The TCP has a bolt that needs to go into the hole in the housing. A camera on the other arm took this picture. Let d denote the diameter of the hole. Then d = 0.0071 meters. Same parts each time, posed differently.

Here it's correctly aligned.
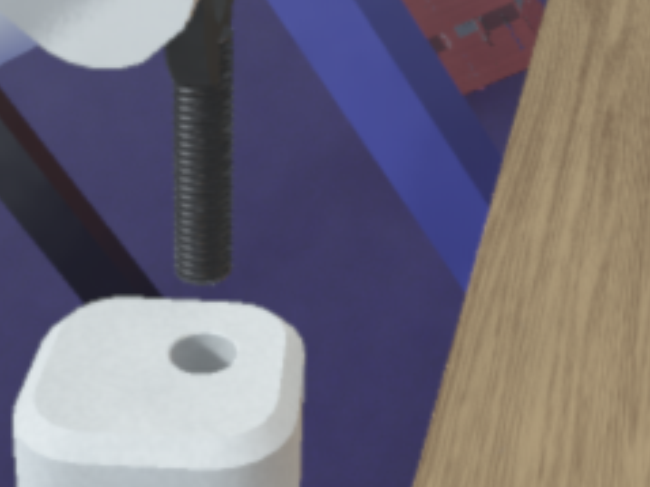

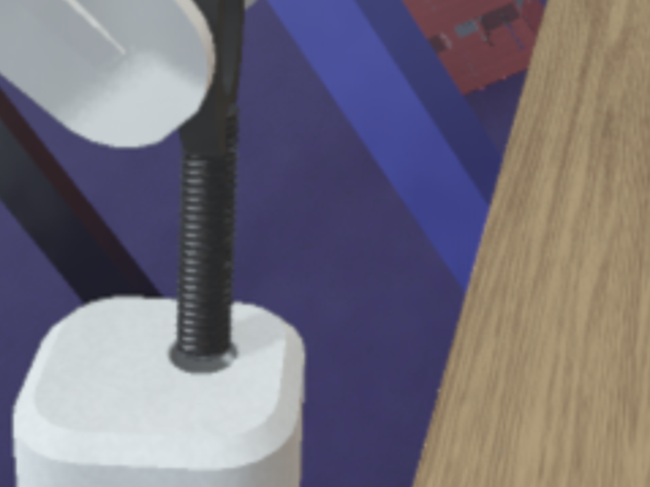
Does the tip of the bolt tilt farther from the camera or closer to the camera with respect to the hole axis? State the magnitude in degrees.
9° closer

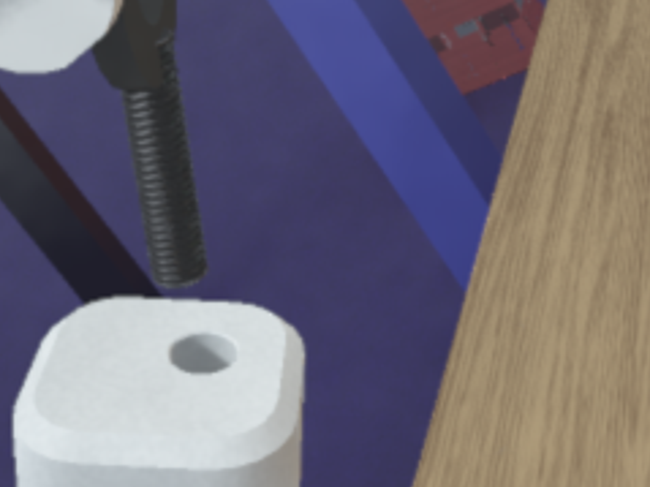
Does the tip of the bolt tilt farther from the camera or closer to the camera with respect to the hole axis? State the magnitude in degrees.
2° closer
